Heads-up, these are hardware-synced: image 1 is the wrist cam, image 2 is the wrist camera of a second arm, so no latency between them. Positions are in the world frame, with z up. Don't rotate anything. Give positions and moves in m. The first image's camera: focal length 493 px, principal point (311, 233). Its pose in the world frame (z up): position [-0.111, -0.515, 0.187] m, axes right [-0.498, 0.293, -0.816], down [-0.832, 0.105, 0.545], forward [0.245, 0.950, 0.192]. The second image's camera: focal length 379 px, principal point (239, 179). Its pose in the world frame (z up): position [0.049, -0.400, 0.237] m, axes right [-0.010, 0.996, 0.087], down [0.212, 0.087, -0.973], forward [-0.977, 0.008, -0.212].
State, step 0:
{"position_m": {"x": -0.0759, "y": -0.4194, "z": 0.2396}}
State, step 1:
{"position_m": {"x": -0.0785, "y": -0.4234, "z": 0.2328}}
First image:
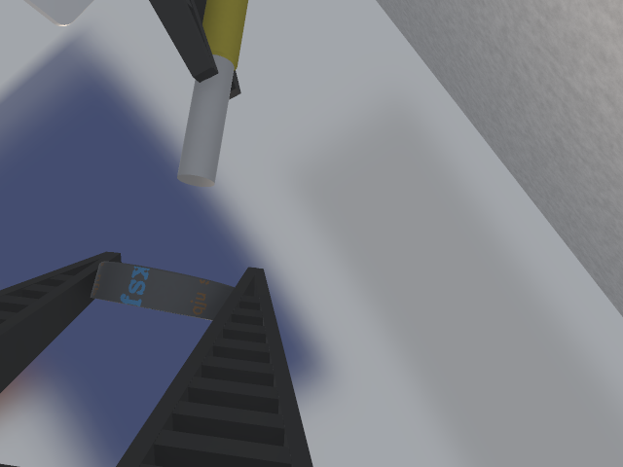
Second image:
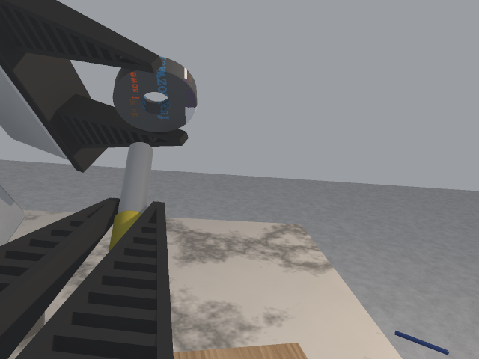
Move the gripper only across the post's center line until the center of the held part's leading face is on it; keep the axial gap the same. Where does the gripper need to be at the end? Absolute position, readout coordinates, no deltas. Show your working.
Now at {"x": -0.0785, "y": -0.4234, "z": 0.2328}
Move by {"x": -0.0016, "y": -0.0035, "z": -0.0030}
x: -0.0785 - 0.0016 = -0.0801
y: -0.4234 - 0.0035 = -0.4269
z: 0.2328 - 0.0030 = 0.2298
Final answer: {"x": -0.0801, "y": -0.4269, "z": 0.2298}
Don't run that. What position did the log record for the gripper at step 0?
{"x": -0.0759, "y": -0.4194, "z": 0.2396}
